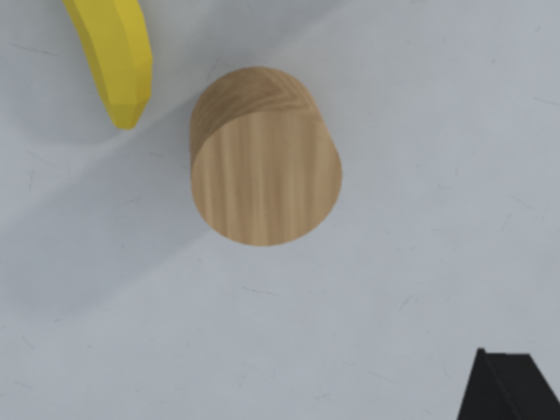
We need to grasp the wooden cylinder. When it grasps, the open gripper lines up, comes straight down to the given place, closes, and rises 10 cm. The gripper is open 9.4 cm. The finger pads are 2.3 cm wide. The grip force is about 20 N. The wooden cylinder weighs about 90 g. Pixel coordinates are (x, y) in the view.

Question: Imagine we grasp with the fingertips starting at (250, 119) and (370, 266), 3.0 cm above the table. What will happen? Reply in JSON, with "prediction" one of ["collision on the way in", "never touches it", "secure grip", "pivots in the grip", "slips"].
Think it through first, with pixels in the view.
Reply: Way in: a finger hits the wooden cylinder at (231, 158).
Answer: {"prediction": "collision on the way in"}
